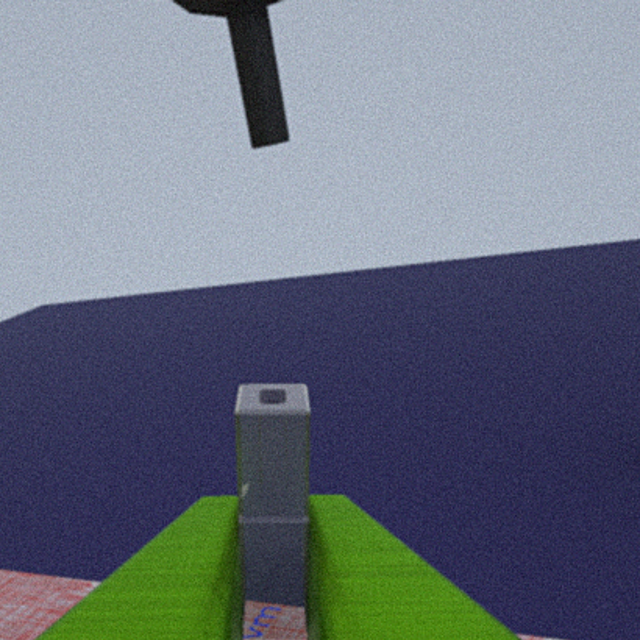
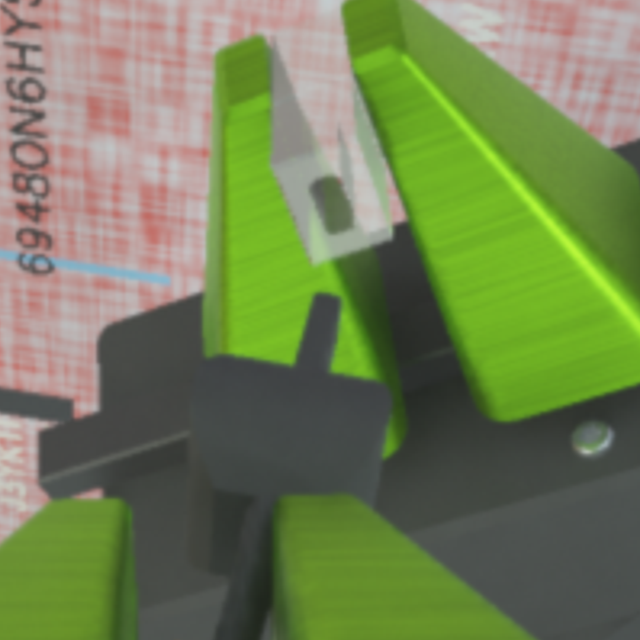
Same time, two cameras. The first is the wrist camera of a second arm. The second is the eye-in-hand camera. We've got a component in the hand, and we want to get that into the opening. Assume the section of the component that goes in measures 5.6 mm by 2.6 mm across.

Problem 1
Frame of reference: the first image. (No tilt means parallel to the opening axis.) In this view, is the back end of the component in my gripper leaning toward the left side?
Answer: Yes
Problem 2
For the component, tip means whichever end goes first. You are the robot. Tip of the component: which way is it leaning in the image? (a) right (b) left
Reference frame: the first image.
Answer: a
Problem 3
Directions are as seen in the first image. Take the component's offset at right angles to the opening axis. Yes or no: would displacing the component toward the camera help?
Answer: Yes
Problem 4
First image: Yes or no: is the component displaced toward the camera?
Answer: No
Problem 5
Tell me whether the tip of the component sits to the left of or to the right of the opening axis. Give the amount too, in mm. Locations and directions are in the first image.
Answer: 0.1 mm right
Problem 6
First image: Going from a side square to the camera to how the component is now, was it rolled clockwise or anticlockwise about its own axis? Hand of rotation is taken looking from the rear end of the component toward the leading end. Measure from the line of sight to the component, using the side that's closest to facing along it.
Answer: clockwise
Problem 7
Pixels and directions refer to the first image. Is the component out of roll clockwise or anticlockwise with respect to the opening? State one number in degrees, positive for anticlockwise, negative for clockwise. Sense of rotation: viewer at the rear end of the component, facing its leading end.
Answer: -26
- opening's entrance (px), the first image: [272, 396]
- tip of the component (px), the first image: [271, 145]
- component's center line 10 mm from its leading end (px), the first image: [251, 33]
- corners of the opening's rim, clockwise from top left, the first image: [259, 389], [286, 389], [286, 403], [258, 404]
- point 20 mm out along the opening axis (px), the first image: [271, 213]
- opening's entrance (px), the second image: [332, 205]
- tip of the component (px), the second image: [325, 319]
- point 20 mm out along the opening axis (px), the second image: [338, 316]
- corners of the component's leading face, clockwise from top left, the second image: [313, 289], [344, 294], [336, 348], [307, 342]
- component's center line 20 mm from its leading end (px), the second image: [281, 478]
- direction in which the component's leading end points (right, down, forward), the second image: [0.21, -0.74, 0.64]
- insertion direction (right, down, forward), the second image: [0.03, -0.70, 0.71]
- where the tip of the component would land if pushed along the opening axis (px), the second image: [319, 169]
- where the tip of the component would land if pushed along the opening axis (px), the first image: [273, 387]
